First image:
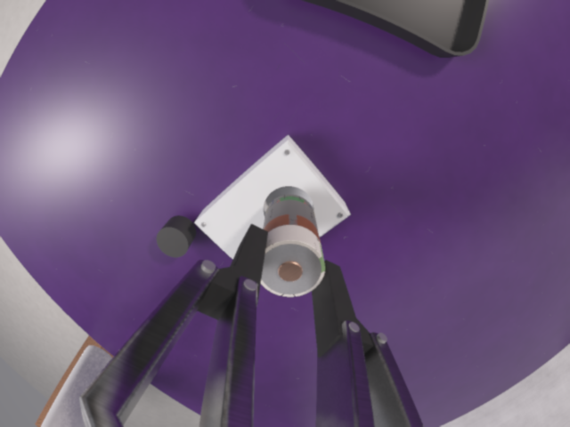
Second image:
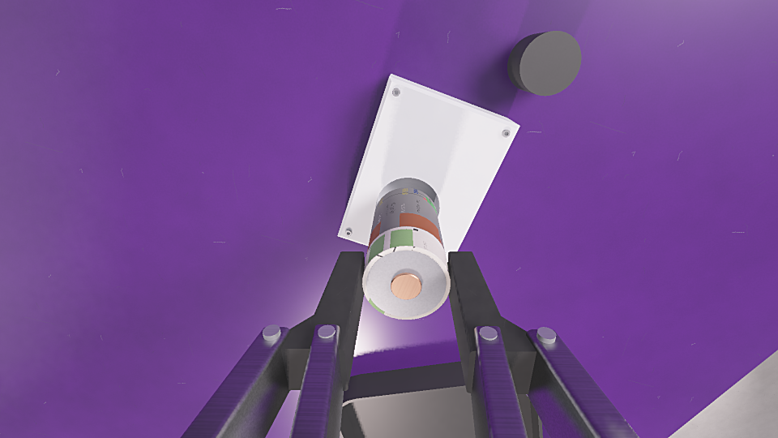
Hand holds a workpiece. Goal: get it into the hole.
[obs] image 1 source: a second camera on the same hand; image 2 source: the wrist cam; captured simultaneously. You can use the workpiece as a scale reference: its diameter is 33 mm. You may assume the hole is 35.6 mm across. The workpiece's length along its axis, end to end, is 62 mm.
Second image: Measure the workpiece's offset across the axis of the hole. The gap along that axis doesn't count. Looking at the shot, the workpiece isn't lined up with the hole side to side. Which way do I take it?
Right
